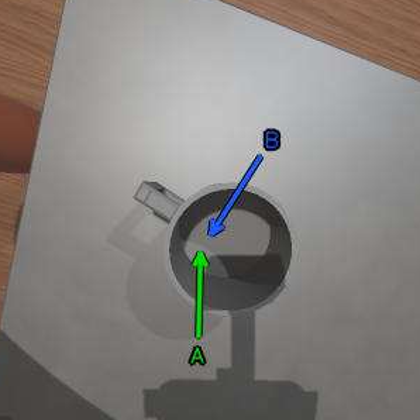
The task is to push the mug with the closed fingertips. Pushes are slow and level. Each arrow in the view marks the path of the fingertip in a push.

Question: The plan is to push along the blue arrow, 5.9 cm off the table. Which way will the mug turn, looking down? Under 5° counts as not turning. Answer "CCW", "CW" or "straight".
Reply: CCW
